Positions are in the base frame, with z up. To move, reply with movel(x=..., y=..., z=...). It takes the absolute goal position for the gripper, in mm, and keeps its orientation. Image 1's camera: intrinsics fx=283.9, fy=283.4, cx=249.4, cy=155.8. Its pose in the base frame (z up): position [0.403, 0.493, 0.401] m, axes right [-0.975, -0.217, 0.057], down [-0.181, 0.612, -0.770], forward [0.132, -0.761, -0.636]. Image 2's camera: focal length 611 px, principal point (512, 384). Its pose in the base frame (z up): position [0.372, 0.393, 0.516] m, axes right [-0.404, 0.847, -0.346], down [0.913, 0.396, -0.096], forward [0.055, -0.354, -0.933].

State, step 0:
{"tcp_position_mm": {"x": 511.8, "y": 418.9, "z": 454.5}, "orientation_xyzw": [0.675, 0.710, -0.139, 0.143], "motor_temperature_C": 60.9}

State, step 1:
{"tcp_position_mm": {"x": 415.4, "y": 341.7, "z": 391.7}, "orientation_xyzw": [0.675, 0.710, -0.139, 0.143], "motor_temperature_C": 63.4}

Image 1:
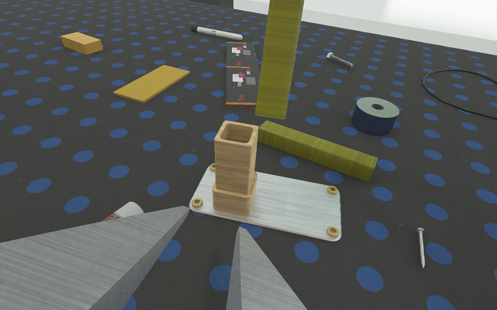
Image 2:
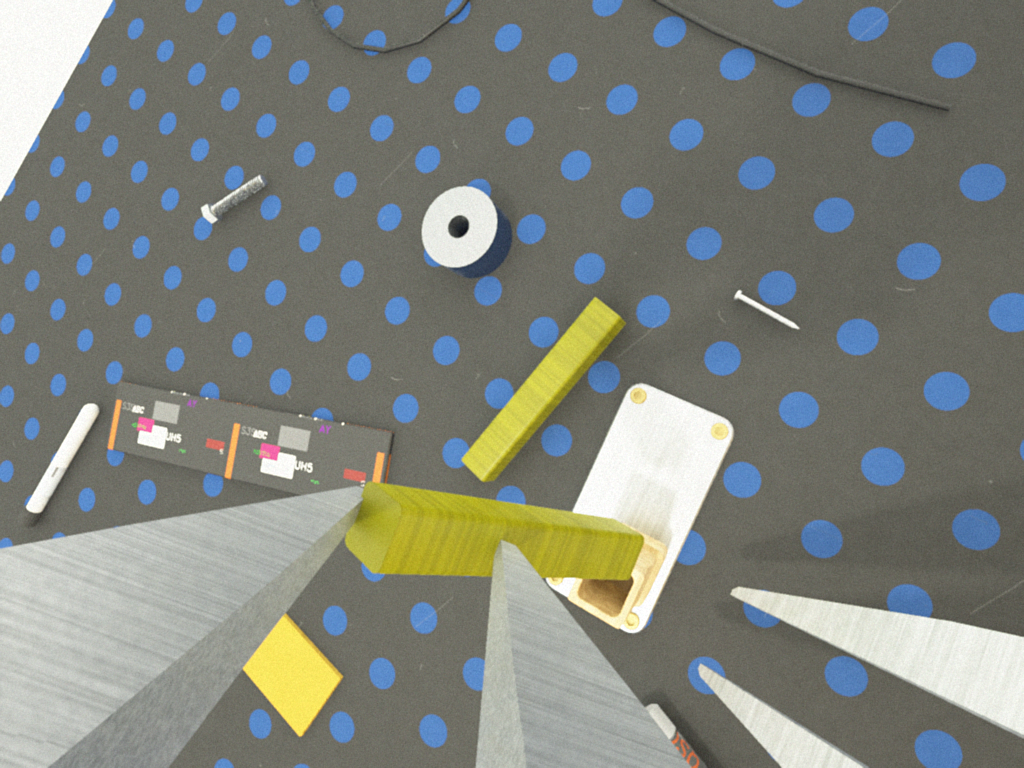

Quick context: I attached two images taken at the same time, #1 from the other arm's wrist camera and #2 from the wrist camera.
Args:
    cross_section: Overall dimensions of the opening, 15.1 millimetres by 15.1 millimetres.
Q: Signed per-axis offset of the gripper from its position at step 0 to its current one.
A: {"x": -96.4, "y": -77.2, "z": -62.8}
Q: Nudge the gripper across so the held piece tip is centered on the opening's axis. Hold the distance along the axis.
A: movel(x=431.6, y=341.7, z=391.7)
